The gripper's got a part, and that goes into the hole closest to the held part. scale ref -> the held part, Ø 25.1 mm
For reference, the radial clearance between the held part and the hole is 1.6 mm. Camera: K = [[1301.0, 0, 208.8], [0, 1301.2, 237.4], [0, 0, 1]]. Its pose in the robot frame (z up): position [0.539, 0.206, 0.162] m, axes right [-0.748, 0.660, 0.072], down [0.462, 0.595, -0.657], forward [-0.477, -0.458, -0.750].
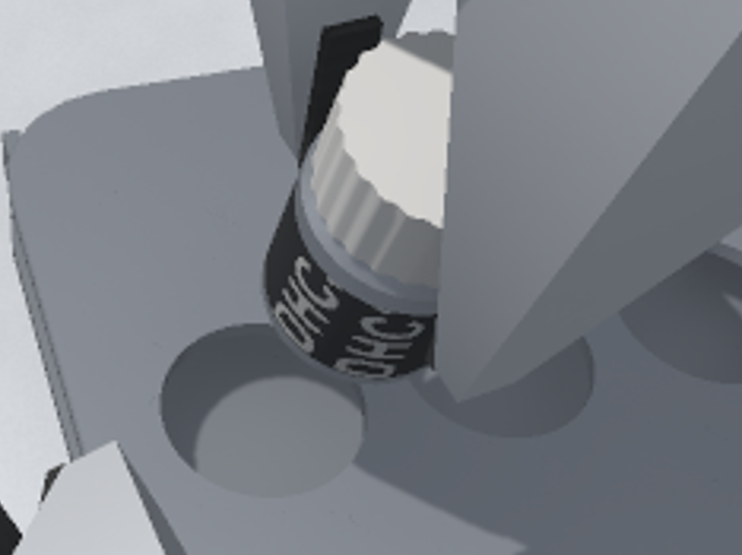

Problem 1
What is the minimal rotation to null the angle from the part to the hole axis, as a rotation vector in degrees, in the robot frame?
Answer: [12, -5, 0]
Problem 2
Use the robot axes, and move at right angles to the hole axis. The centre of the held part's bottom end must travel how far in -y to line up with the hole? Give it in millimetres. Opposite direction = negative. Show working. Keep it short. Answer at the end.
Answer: Move right ≈ -8.8 mm, along [-0.58, 0.81, 0.00]
Move away from the camera ≈ -4.6 mm, along [-0.81, -0.58, 0.00]
y: -8.8 × 0.81 + -4.6 × -0.58 = -4.5 mm
=> 4.5
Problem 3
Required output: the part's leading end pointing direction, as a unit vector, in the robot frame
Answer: [-0.09, -0.21, -0.97]
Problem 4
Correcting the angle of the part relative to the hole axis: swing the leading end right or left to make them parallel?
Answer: Right
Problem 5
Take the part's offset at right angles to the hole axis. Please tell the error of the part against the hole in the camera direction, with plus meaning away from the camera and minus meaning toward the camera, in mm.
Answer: +4.6 mm
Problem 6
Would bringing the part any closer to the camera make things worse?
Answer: No
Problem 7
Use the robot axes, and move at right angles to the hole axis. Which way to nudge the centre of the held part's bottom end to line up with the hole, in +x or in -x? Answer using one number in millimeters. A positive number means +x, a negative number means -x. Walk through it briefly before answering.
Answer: Move right ≈ -8.8 mm, along [-0.58, 0.81, 0.00]
Move away from the camera ≈ -4.6 mm, along [-0.81, -0.58, 0.00]
x: -8.8 × -0.58 + -4.6 × -0.81 = 8.8 mm
=> 8.8
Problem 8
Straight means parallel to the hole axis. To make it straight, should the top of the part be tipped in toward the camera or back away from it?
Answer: It should be tipped 11 degrees back away from the camera.
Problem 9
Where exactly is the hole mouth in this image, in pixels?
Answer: (263, 406)
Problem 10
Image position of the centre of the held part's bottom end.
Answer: (356, 297)
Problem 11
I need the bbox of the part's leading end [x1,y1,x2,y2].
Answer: [274, 223, 438, 374]
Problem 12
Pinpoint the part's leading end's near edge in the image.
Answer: (339, 371)
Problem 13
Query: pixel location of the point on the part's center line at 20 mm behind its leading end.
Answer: (401, 220)
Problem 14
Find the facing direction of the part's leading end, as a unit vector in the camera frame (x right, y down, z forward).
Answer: [-0.15, 0.47, 0.87]
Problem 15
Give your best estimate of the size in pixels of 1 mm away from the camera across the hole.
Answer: 6.1
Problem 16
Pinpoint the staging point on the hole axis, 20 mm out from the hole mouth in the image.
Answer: (280, 315)
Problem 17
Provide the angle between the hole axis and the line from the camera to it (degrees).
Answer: 34
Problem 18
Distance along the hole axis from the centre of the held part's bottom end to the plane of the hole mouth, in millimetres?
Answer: 21.3 mm
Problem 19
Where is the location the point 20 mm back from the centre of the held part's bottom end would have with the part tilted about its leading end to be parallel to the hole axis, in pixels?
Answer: (384, 187)
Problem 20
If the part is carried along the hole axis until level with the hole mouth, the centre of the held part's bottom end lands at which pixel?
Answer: (332, 393)
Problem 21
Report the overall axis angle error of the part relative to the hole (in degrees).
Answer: 13
